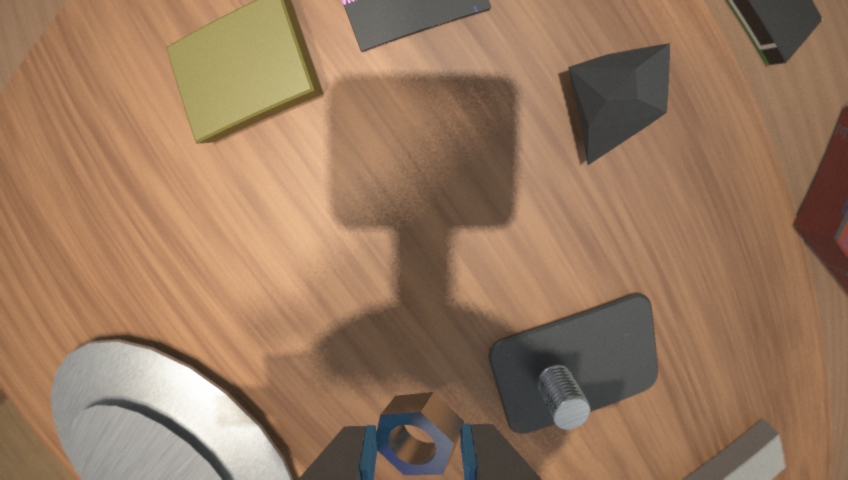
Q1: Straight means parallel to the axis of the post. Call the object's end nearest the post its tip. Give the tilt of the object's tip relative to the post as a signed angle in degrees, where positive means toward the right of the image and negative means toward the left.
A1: +18.3°
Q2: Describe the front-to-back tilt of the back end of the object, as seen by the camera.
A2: Leaning toward the camera
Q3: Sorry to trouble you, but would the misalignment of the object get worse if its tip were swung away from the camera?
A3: Yes
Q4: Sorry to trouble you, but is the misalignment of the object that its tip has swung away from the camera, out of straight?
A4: Yes
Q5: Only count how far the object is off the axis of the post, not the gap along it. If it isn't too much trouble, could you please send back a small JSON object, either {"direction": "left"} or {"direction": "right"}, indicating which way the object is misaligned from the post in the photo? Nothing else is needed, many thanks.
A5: {"direction": "left"}
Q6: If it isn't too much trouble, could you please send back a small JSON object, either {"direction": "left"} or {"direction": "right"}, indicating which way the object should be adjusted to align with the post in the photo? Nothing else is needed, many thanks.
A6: {"direction": "right"}
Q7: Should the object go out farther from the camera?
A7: Yes
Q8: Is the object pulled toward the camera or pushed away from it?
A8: pulled
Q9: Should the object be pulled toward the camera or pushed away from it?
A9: pushed
